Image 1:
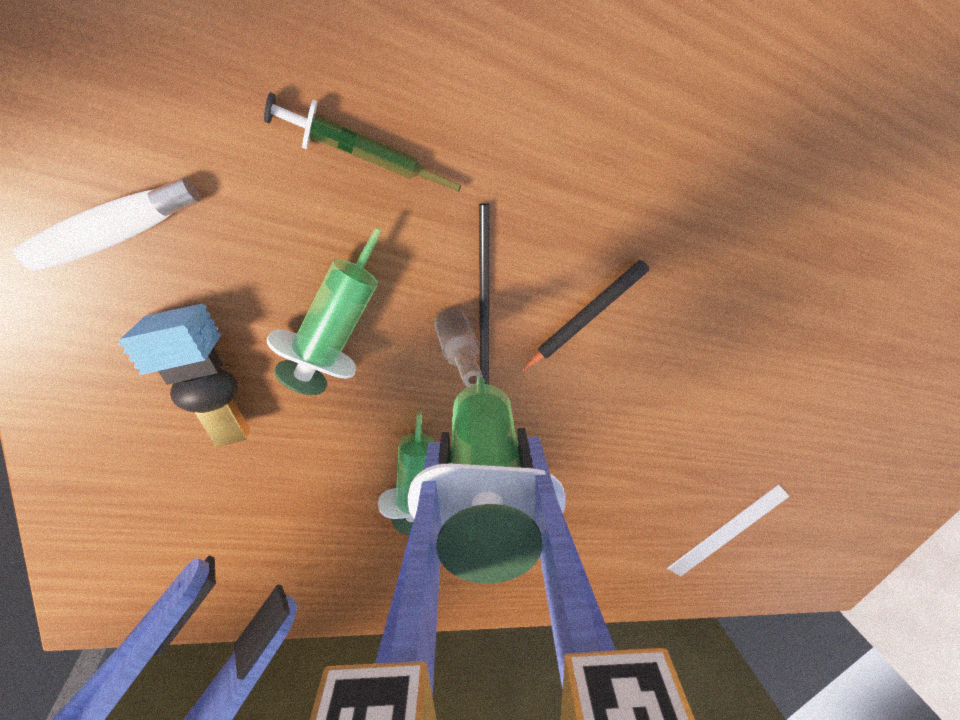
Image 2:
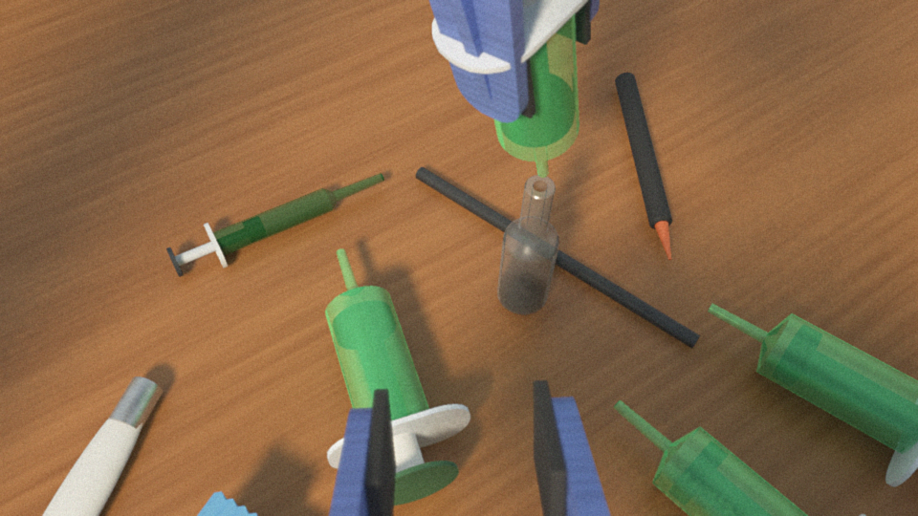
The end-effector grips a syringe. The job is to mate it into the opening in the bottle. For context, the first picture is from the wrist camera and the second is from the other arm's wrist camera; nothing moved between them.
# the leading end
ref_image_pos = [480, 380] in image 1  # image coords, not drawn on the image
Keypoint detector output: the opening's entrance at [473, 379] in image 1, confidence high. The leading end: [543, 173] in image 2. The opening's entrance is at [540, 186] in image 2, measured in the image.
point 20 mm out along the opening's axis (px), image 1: [483, 406]
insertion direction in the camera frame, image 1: [-0.22, -0.49, 0.84]
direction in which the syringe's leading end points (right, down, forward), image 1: [-0.02, -0.44, 0.90]
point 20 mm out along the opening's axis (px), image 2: [547, 140]
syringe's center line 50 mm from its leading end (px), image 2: [529, 59]
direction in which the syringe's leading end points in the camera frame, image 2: [0.16, 0.45, 0.88]
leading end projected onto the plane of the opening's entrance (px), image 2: [542, 178]
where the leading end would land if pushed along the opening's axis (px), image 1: [479, 377]

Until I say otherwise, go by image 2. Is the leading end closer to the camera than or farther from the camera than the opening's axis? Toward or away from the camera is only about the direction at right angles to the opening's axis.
farther

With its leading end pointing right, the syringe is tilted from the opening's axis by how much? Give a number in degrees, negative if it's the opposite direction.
+9

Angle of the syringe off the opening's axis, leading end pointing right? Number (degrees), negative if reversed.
+9

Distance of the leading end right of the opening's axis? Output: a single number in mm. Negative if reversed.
0

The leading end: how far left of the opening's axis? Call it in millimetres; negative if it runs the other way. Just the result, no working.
0

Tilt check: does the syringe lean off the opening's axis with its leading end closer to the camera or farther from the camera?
farther
